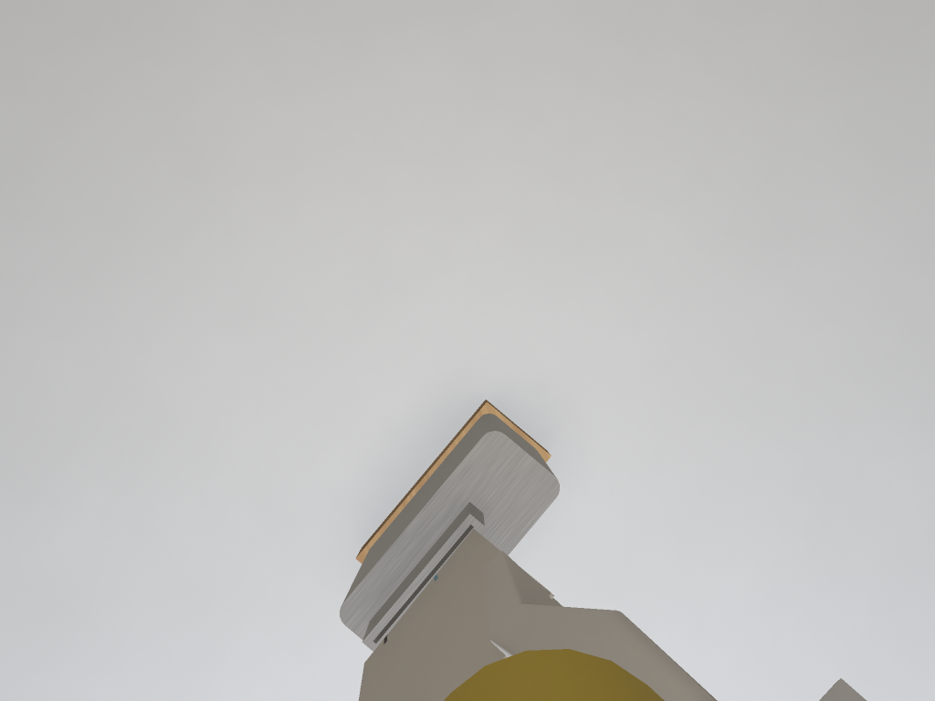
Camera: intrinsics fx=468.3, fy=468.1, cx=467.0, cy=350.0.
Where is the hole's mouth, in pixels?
(423, 584)
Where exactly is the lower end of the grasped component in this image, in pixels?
(422, 593)
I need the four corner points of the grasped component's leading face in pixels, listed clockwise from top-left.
(470, 531), (472, 533), (369, 660), (367, 658)
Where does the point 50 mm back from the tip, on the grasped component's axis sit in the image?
(434, 649)
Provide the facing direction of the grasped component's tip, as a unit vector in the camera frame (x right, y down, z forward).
[-0.15, 0.23, 0.96]
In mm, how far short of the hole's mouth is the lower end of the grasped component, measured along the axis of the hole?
8.4 mm
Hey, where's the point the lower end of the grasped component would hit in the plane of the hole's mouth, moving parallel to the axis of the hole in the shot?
(424, 581)
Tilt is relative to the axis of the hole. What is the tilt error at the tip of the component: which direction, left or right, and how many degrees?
Left, 6°
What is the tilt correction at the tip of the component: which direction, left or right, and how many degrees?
Right, 6°
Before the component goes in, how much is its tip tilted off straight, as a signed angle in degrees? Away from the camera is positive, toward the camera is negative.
+15°
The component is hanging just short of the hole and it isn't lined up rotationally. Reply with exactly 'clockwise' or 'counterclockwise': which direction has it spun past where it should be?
clockwise
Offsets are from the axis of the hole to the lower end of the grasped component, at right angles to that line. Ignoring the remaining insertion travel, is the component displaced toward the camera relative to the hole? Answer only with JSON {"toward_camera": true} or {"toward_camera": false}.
{"toward_camera": true}
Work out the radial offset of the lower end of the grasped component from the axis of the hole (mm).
1.2 mm
